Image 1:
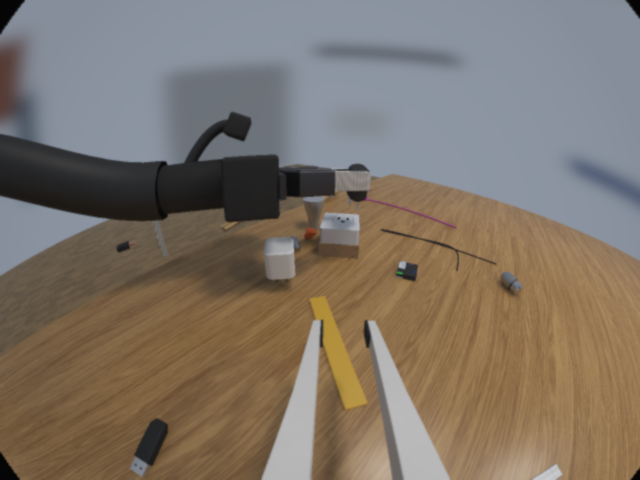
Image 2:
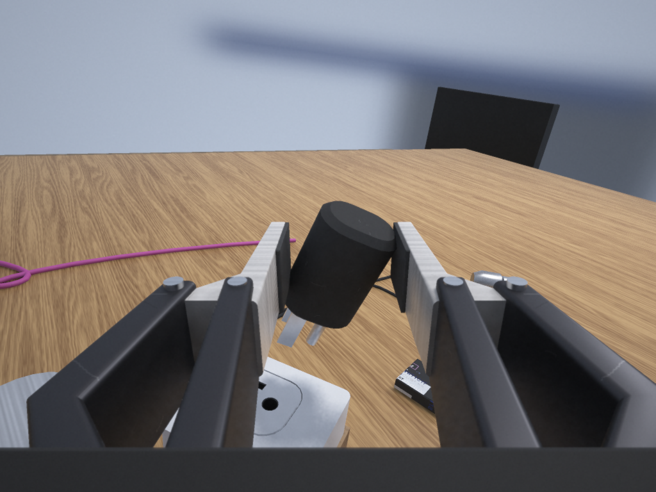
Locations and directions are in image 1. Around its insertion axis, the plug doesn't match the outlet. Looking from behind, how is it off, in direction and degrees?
Counter-clockwise by 24°
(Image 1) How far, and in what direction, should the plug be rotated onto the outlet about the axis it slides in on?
24 degrees clockwise
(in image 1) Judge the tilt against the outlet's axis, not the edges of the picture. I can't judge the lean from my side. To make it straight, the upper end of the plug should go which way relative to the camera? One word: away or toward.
away
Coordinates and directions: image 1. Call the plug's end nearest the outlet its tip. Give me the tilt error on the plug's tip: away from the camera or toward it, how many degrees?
Away from the camera, 19°
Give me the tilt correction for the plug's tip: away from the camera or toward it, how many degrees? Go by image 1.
Toward the camera, 19°
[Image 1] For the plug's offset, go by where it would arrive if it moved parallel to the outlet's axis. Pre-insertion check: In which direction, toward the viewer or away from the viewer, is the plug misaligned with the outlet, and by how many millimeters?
Toward the viewer, 7.8 mm
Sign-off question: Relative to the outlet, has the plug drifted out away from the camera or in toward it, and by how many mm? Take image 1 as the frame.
In toward the camera, 7.8 mm
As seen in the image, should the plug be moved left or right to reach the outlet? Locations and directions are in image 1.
Left
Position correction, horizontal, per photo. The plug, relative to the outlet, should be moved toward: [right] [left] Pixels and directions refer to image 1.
Left
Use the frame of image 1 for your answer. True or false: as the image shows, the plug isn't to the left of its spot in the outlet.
True
